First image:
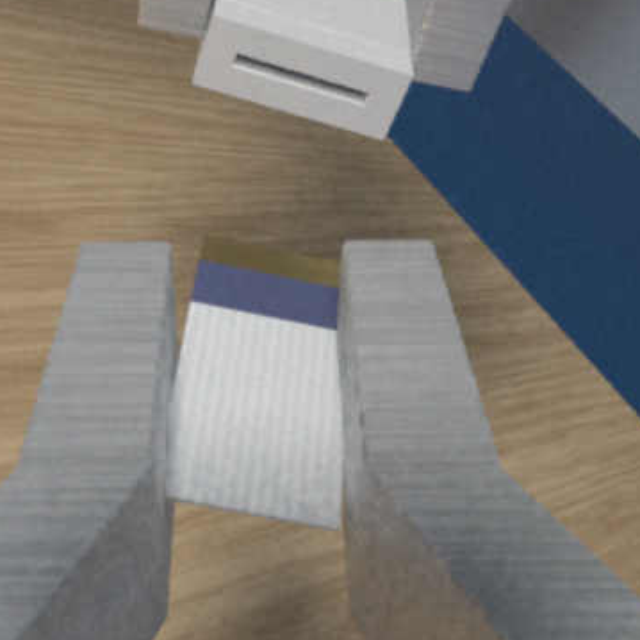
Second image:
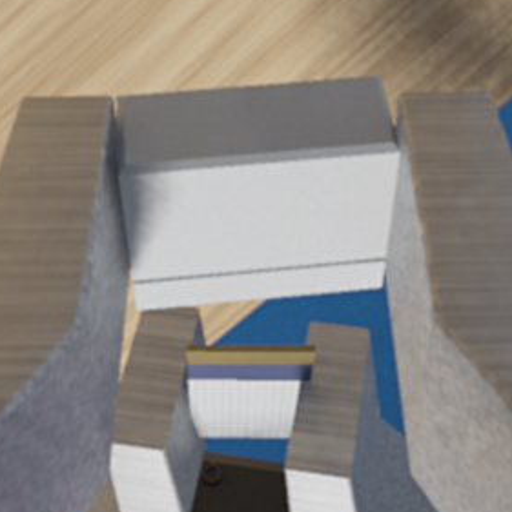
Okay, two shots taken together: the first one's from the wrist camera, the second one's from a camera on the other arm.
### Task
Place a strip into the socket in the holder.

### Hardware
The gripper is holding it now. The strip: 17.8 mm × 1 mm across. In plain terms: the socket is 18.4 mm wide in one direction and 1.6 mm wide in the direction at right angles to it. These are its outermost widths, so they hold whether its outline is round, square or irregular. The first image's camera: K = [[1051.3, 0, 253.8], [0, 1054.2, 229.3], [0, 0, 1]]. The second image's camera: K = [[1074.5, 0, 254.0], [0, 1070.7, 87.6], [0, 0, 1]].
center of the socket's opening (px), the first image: (301, 80)
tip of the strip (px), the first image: (278, 252)
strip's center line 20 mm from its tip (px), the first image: (261, 394)
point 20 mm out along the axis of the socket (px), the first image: (295, 168)
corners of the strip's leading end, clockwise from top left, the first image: (204, 234), (355, 265), (352, 271), (202, 240)
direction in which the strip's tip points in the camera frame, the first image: [0.11, -0.71, 0.70]
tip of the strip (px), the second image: (251, 348)
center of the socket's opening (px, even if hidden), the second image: (254, 258)
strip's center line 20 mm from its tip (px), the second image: (248, 403)
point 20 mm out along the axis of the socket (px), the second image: (254, 349)
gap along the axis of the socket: 29.2 mm
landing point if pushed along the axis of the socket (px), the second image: (250, 220)
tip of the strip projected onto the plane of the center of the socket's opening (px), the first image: (289, 114)
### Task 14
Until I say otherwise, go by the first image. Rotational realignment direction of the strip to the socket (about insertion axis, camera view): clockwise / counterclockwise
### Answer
clockwise
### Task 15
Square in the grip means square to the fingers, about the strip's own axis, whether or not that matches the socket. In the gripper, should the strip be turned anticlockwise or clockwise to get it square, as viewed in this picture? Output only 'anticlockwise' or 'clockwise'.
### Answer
anticlockwise
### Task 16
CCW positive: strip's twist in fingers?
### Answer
-10°
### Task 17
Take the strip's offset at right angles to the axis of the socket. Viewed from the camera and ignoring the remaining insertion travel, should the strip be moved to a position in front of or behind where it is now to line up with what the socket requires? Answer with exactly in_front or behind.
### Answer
in_front
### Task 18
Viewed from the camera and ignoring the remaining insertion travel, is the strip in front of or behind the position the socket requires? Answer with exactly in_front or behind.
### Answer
behind
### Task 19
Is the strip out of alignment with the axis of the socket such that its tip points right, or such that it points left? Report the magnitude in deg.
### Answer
right, 2°
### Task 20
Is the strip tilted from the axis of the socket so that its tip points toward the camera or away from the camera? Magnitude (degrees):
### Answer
toward, 6°
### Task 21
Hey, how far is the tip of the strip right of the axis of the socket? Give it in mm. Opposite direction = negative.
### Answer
-1.3
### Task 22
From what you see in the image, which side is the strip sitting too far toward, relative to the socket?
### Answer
The left
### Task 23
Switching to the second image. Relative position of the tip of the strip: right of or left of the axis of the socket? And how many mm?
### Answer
left, 0.5 mm
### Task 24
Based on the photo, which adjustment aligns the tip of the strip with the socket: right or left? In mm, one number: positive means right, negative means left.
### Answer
+0.5
